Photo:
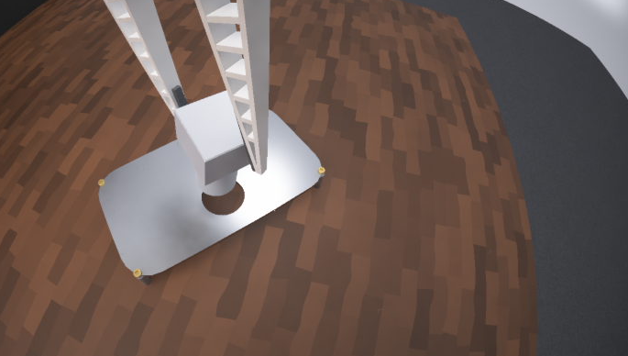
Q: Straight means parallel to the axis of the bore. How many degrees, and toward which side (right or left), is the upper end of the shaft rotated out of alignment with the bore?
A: 6.7° to the right

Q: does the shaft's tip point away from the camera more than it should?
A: yes

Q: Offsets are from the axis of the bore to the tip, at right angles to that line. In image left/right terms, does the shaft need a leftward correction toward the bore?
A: No

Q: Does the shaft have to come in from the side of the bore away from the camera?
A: Yes

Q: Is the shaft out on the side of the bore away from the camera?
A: Yes
